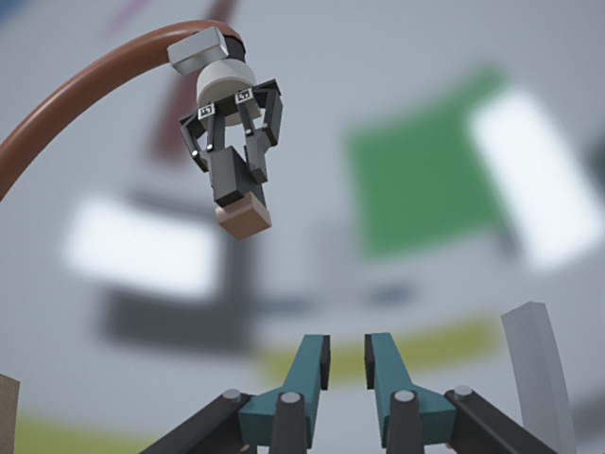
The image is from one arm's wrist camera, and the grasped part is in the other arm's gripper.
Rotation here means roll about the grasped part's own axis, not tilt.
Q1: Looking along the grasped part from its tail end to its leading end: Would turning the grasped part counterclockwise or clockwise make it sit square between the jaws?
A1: counterclockwise
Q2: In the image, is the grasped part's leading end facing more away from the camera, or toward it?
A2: toward
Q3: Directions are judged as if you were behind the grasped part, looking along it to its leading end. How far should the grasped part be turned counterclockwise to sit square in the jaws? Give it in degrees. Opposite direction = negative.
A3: 7
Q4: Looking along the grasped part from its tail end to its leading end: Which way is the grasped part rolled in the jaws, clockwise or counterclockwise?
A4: clockwise
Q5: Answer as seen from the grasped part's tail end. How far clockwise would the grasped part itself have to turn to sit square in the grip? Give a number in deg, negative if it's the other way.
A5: -7
